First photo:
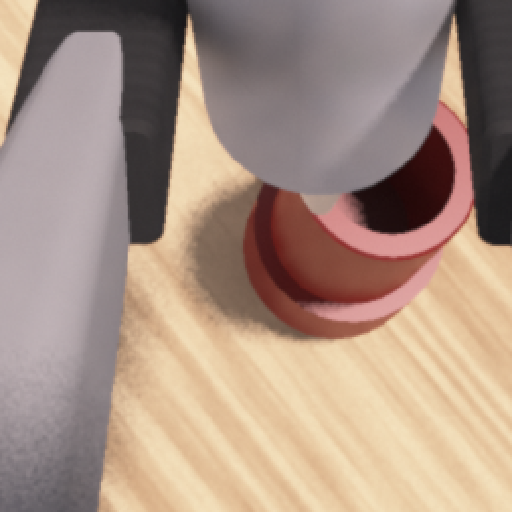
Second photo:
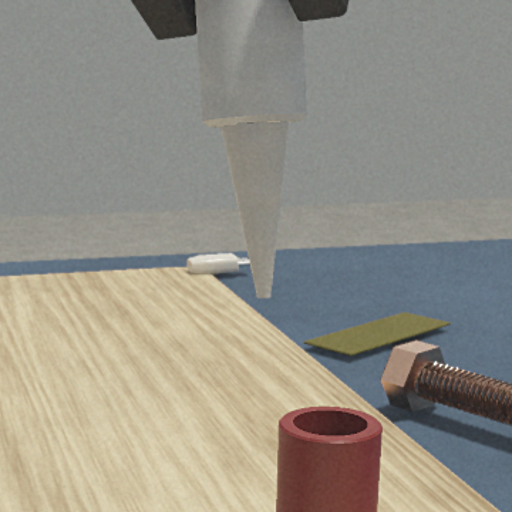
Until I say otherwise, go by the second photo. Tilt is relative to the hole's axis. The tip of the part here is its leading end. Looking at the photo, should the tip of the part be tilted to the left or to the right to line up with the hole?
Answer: To the left.
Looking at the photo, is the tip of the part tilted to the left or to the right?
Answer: To the right.
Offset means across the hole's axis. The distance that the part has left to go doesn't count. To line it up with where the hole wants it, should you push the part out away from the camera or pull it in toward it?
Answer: Push out
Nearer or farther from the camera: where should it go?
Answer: farther
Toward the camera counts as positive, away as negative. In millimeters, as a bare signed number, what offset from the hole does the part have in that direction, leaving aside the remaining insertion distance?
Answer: 5
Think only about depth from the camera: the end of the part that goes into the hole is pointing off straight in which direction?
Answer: Toward the camera
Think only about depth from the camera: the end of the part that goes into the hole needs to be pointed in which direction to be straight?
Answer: Away from the camera
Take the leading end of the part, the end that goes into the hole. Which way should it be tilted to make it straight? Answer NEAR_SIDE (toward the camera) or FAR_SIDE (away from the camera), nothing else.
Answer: FAR_SIDE
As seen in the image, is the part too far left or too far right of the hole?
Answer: Too far left
